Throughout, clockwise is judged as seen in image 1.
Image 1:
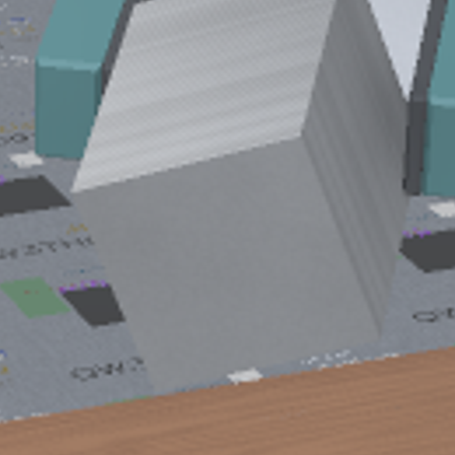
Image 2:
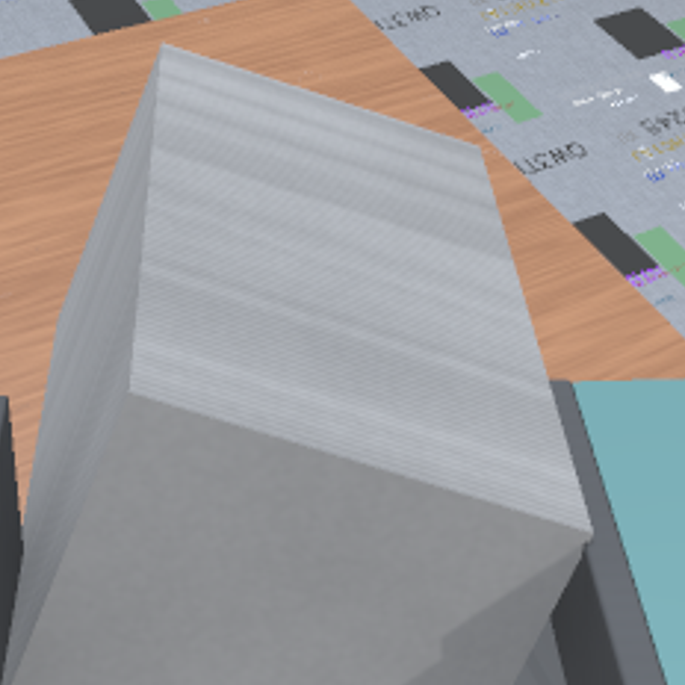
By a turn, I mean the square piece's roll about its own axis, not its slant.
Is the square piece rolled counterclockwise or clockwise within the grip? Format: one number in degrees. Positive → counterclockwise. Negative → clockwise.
22
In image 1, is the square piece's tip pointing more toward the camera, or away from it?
Toward
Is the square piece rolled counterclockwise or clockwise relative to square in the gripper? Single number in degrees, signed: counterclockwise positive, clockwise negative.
22
